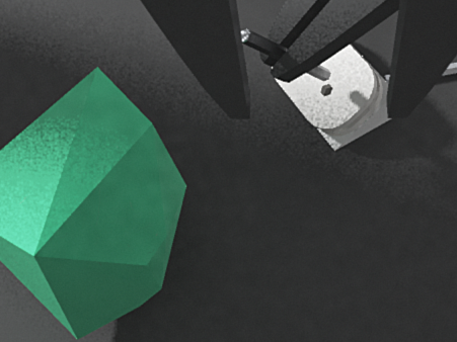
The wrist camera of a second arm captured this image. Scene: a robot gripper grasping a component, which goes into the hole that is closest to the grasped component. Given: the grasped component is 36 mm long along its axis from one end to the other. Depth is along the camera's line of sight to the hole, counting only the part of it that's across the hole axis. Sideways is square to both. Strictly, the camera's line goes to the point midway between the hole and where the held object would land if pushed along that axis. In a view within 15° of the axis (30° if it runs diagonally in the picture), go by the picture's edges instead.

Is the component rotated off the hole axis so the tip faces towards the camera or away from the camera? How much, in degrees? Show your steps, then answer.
Tip at [326, 75]
30 mm back along its center line: [259, 43]
If it were straight, that would be at [276, 31]
The difference has a component of 6.0 px away from the camera
At about 2.91 px/mm, that's 6.0 / 2.91 = 2.1 mm
Its back end leans asin(2.1 / 30) = 4° that way, so its tip points towards the camera
So: towards, 4°
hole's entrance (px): [326, 90]
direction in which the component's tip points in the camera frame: [0.58, 0.25, 0.78]
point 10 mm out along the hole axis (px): [311, 77]
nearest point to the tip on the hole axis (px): [316, 81]
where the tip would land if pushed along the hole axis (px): [336, 84]
